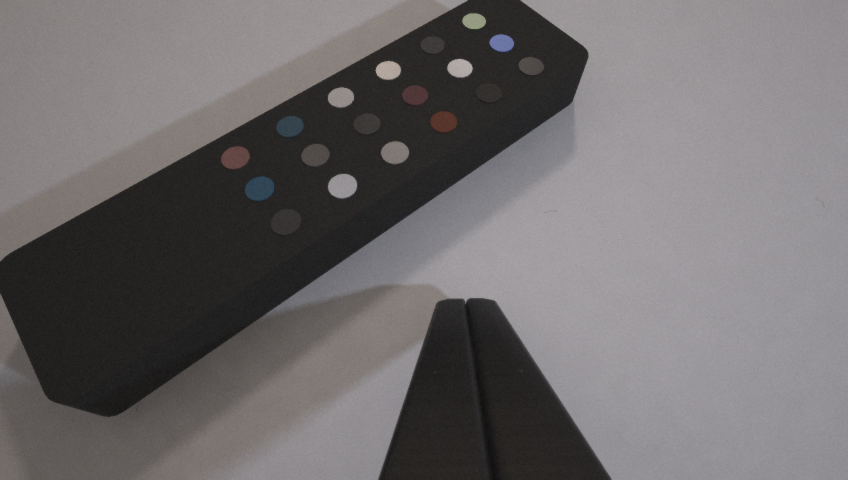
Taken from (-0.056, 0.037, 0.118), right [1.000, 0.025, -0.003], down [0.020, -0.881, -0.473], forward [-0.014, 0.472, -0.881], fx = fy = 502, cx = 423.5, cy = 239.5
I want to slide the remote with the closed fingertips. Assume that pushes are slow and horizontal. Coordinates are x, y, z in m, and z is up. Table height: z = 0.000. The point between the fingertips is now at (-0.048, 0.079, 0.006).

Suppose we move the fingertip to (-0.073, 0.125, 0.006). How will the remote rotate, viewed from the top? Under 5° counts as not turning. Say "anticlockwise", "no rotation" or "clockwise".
anticlockwise

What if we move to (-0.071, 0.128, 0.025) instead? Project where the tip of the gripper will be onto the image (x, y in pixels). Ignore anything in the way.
(374, 92)

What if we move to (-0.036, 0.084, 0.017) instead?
(523, 271)

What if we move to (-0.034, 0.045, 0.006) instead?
(534, 468)
